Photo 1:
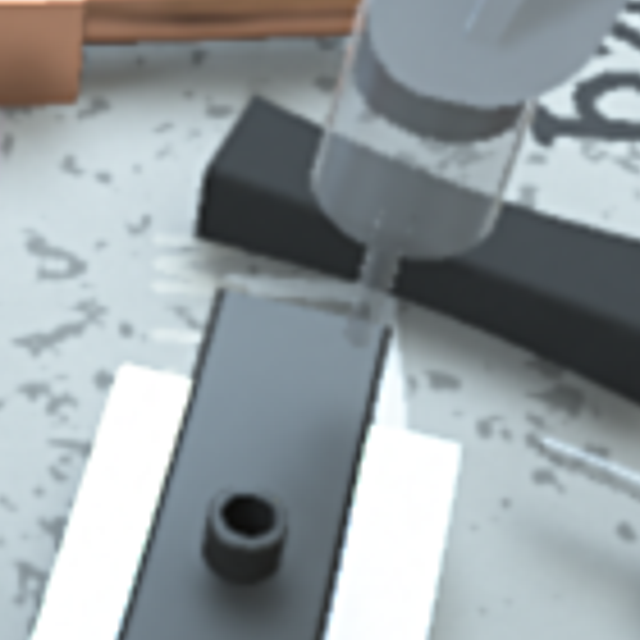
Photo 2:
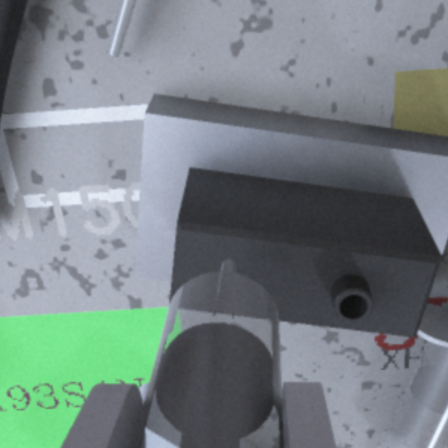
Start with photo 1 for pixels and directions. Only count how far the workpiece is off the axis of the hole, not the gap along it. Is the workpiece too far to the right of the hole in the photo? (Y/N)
Y
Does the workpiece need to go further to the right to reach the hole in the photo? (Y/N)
N
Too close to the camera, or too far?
Too far.
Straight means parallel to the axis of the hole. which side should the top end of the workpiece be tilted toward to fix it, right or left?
left
